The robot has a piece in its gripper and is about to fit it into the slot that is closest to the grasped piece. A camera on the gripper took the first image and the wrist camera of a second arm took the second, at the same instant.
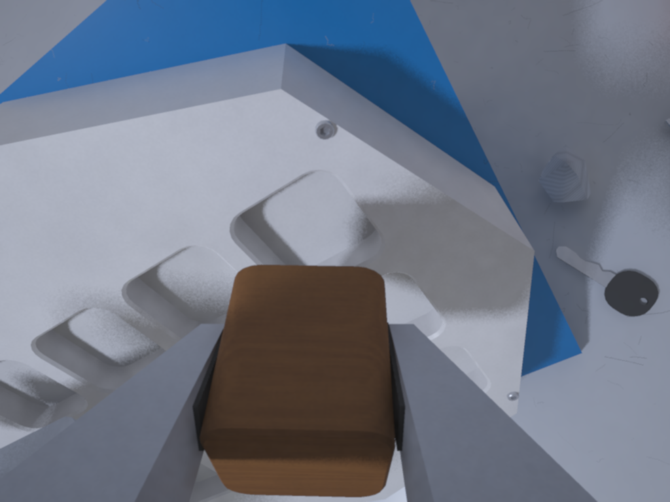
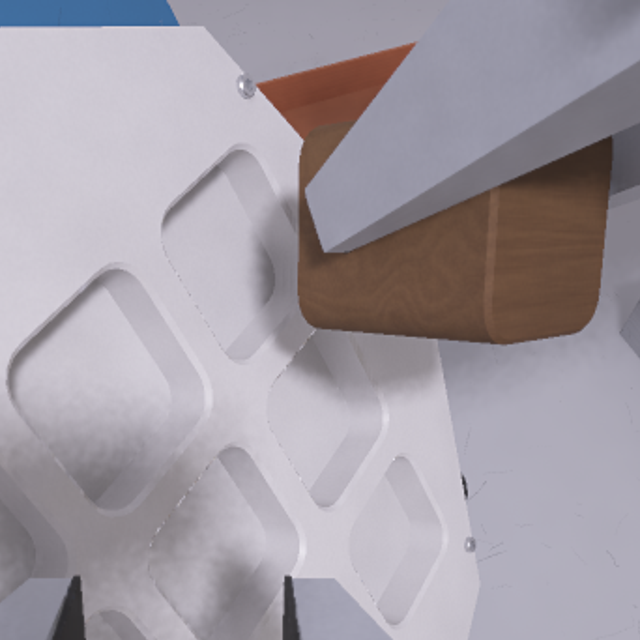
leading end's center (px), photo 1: (311, 309)
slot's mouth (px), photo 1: (309, 238)
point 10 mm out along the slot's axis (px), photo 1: (309, 258)
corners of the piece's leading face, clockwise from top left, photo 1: (235, 264), (383, 266), (373, 346), (253, 343)
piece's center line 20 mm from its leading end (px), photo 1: (306, 378)
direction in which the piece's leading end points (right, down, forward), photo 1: [0.02, -0.73, 0.68]
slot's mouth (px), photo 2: (245, 254)
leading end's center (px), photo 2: (360, 230)
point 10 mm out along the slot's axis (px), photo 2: (279, 247)
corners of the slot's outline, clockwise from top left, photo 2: (153, 226), (250, 135), (321, 276), (241, 373)
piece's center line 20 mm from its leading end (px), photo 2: (446, 227)
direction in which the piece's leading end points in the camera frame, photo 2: [-0.66, -0.17, 0.73]
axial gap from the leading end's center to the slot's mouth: 31.1 mm
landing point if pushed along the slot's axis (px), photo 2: (246, 254)
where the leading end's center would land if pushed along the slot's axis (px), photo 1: (310, 238)
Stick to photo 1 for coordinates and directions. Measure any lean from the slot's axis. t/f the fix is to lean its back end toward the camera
true
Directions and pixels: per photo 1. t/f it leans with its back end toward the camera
false
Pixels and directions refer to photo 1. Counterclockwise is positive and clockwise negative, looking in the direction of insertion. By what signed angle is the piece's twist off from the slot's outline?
-32.7°
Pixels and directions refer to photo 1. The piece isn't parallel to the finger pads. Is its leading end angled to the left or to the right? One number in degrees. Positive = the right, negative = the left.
1.3
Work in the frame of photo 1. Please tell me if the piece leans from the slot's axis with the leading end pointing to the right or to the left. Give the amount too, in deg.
right, 4.1°
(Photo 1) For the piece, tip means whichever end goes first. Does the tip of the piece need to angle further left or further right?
Further left
